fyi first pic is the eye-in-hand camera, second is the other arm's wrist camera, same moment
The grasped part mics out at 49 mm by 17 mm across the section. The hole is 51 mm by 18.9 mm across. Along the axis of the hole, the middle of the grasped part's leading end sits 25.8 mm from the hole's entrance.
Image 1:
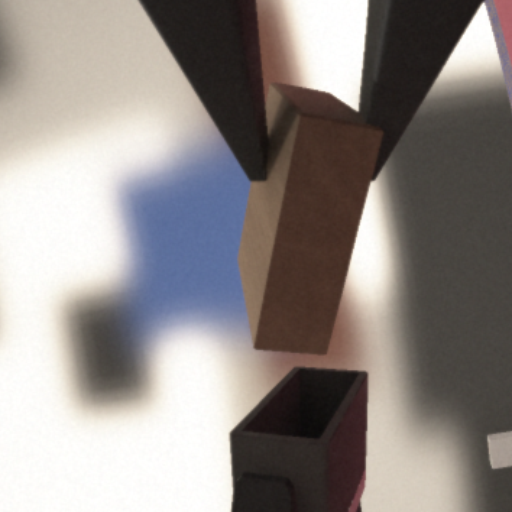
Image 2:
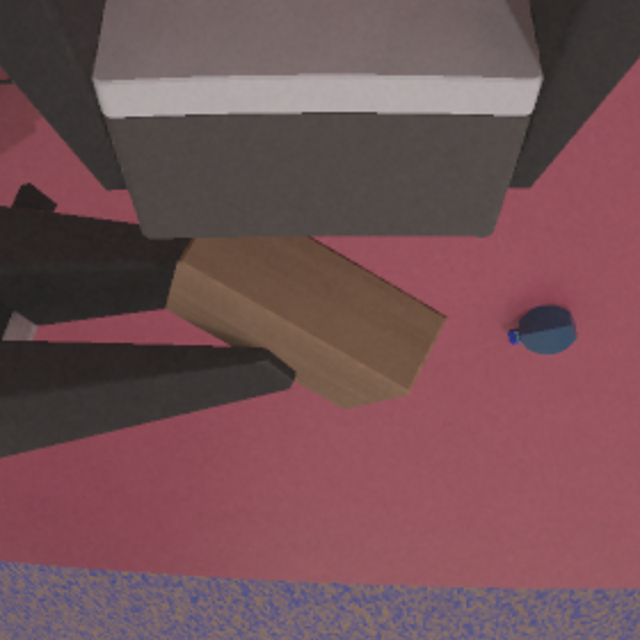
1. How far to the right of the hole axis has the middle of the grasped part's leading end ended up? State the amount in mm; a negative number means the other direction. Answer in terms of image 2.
-0.4
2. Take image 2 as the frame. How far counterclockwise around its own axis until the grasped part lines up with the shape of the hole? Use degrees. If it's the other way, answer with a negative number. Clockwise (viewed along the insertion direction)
-27
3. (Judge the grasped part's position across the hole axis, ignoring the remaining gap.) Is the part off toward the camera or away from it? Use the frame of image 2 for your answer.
toward
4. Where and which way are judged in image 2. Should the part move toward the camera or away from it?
away
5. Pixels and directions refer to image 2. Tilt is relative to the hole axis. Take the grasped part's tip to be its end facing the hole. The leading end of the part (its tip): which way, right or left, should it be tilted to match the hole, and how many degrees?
Left, 12°
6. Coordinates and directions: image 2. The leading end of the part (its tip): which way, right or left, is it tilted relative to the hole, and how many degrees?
Right, 12°
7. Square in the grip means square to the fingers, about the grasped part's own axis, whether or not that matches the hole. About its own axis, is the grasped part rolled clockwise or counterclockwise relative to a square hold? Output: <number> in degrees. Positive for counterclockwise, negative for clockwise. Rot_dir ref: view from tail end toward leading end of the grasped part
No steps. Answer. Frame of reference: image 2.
11
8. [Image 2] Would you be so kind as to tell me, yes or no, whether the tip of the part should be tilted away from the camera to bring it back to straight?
Yes
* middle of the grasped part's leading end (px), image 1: (275, 302)
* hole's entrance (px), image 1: (308, 398)
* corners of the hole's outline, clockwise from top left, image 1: (299, 368), (359, 372), (319, 439), (241, 430)
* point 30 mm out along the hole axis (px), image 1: (307, 287)
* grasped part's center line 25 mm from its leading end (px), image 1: (294, 213)
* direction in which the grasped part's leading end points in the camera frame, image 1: [-0.21, 0.86, 0.46]
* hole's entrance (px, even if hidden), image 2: (317, 173)
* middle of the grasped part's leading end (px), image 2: (316, 289)
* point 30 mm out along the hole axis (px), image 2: (318, 260)
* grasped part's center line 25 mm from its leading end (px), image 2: (292, 310)
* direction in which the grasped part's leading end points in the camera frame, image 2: [0.20, -0.08, -0.98]
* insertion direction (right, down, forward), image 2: [0.00, -0.35, -0.94]
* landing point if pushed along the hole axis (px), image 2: (315, 217)
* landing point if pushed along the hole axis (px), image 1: (277, 396)
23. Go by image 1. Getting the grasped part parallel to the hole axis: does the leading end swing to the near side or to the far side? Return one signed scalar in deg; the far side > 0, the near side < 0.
-16
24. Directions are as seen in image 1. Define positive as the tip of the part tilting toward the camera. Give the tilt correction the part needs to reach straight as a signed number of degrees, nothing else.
16
